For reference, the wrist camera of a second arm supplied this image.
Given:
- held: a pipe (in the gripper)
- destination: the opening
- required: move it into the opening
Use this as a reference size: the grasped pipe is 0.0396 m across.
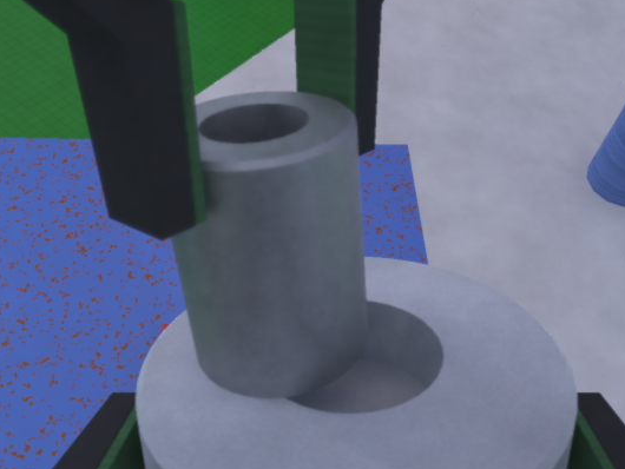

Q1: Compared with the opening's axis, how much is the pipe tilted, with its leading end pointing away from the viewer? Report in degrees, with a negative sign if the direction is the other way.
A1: 4

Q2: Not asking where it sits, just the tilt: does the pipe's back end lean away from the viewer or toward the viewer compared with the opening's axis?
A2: toward

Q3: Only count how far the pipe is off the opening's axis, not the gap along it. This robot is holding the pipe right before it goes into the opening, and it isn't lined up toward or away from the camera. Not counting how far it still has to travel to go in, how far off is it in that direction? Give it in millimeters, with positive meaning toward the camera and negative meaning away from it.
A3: -3.2 mm

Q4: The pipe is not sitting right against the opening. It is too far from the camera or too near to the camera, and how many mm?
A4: Too far from the camera, by 3.2 mm.

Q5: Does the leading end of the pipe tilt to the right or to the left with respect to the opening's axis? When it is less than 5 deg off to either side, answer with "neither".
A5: neither
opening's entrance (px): (349, 349)
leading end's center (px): (283, 335)
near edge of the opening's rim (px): (356, 413)
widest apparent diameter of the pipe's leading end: 172 px
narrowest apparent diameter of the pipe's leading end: 109 px
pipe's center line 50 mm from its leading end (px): (255, 134)
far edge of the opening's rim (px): (344, 299)
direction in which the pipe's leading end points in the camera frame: [0.05, 0.88, 0.48]
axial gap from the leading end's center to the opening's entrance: 2.1 mm
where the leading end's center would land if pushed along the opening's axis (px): (283, 343)
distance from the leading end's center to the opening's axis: 15.6 mm
